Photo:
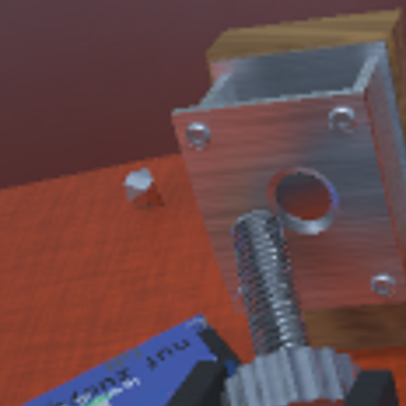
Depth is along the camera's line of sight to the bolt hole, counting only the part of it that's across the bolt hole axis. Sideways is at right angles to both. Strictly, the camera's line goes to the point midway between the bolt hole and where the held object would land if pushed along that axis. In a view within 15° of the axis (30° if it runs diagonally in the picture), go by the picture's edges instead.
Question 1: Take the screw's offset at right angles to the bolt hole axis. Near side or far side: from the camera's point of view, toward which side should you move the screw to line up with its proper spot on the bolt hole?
Near side

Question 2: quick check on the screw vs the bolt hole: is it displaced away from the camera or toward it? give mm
away from the camera, 6.5 mm

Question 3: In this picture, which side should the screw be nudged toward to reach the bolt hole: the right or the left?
It should be nudged toward the right.

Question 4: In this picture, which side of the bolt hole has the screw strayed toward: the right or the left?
It has strayed toward the left.

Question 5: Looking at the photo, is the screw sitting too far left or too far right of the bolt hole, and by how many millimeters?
Too far left, 6.9 mm

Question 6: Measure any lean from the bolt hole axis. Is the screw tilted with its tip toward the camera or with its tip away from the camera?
It's tilted 9° with its tip toward the camera.

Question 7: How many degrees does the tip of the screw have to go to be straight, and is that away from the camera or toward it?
9°, away from the camera

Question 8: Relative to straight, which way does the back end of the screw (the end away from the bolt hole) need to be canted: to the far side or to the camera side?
Camera side

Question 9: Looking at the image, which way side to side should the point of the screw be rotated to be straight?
Right

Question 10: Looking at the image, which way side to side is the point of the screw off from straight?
Left

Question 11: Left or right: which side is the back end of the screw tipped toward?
Right
